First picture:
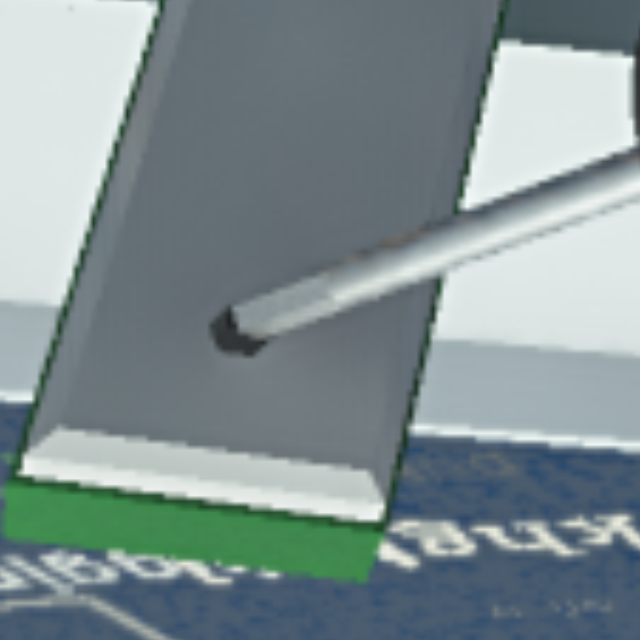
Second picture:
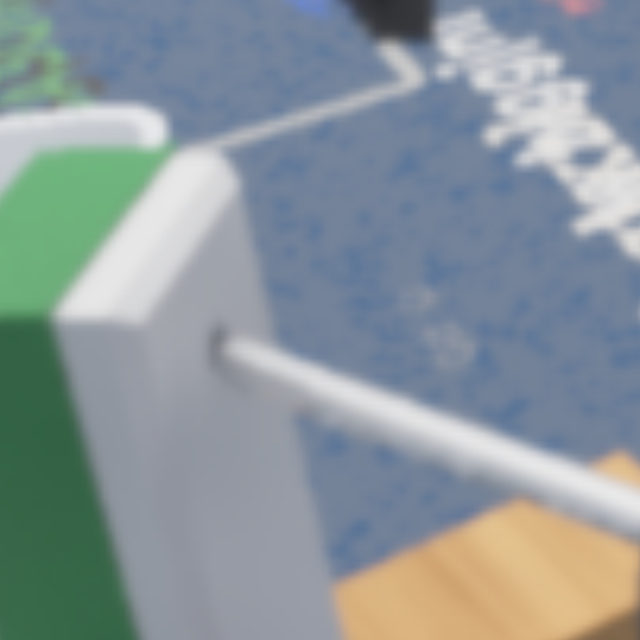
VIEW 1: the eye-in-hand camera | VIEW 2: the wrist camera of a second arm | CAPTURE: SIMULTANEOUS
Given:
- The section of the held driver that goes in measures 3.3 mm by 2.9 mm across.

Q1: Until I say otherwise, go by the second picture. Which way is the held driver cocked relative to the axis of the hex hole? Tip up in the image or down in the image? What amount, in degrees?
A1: 15 degrees up
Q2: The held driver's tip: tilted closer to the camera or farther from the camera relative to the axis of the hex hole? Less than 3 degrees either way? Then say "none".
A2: farther
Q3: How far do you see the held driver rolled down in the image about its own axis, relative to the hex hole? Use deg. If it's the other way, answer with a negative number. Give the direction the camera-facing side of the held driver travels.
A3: 0
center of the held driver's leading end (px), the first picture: (252, 316)
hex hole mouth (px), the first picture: (242, 329)
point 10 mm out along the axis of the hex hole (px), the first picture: (257, 270)
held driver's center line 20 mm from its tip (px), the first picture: (446, 244)
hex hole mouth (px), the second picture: (219, 349)
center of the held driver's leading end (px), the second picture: (230, 360)
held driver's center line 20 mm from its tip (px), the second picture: (422, 434)
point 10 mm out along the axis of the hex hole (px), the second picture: (352, 346)
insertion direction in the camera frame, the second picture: [-0.98, 0.04, 0.17]
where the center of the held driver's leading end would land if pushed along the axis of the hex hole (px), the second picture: (219, 360)
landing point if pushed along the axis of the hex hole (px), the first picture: (251, 321)
